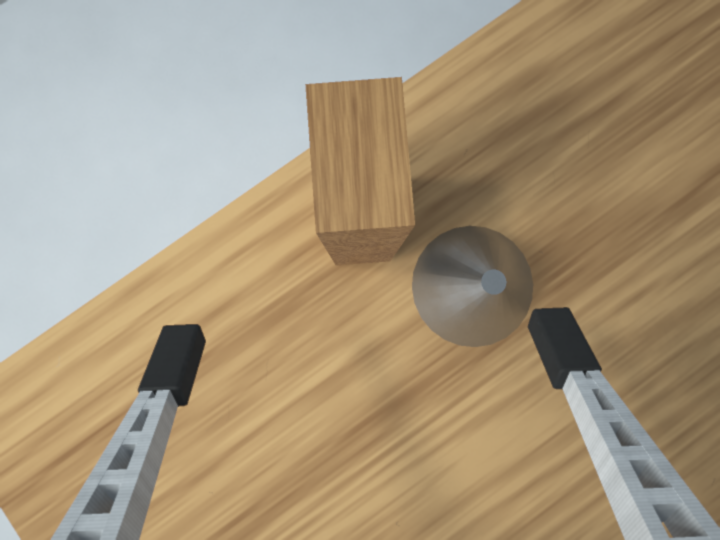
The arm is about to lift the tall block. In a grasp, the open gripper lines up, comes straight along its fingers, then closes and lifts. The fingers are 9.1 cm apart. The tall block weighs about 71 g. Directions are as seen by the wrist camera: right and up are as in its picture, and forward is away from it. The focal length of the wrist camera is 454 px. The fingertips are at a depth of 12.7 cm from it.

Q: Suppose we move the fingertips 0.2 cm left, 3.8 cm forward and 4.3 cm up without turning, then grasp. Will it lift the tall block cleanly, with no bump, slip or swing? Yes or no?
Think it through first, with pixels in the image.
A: Open fingertips: [233, 200] and [483, 189]
Their height above the table: 6.3 cm
Way in: clear.
The fingers overlap it by 3.1 cm from their tips.
Width at the pads: 2.7 cm
Once gripped, the pads press on it head-on.
Weight: about 71 g
Center of mass: [359, 197]
The pads can hold that.
Answer: Yes

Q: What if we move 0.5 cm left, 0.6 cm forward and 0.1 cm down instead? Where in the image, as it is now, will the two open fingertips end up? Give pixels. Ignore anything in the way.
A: [194, 334] and [504, 320]

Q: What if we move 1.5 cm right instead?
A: [257, 332] and [582, 317]

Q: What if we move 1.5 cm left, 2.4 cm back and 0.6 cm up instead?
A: [102, 320] and [502, 302]

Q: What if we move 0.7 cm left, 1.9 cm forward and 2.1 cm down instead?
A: [201, 389] and [485, 376]
